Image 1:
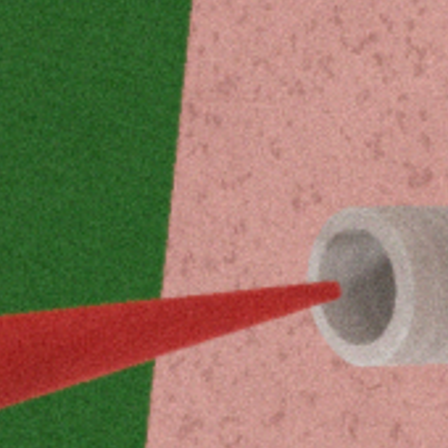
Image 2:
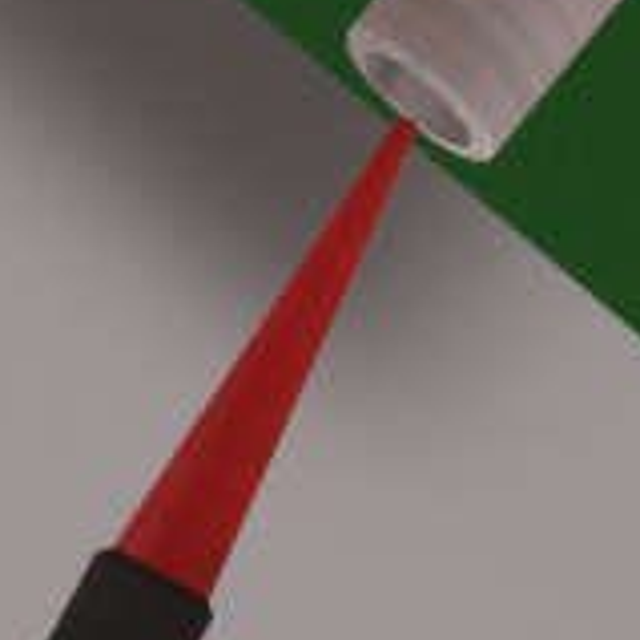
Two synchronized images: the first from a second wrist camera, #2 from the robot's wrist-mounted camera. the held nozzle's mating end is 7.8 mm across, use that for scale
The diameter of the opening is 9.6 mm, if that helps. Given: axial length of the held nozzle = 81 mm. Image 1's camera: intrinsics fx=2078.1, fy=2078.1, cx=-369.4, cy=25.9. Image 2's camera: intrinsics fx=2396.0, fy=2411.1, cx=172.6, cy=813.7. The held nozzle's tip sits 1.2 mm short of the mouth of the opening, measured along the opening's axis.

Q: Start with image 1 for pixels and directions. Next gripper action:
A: Tilt the held nozzle's rear end 9 degrees toward the top of the picture and 6 degrees toward the viewer, pivoting on its leading end. Shift the held nozzle 1.0 mm toward the viewer. Then push it straight in.
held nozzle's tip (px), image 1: (335, 289)
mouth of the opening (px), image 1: (355, 286)
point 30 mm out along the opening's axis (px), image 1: (36, 294)
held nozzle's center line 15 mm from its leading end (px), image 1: (174, 323)
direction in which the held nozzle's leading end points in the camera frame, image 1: [0.95, -0.15, 0.26]
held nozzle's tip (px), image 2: (409, 120)
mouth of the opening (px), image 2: (416, 99)
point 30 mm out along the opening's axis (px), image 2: (140, 438)
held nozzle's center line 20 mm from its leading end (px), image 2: (268, 377)
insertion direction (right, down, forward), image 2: [0.64, -0.77, -0.04]
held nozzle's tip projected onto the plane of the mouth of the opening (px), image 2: (420, 106)
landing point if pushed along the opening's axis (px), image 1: (347, 289)

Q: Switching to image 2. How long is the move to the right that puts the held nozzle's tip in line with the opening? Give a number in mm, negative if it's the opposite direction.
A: -0.5

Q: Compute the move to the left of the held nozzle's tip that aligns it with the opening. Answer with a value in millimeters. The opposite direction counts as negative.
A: 0.5

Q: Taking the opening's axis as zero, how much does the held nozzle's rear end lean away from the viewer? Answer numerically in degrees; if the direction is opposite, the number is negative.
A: 3

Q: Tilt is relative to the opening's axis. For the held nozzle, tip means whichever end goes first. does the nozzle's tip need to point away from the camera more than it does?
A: yes
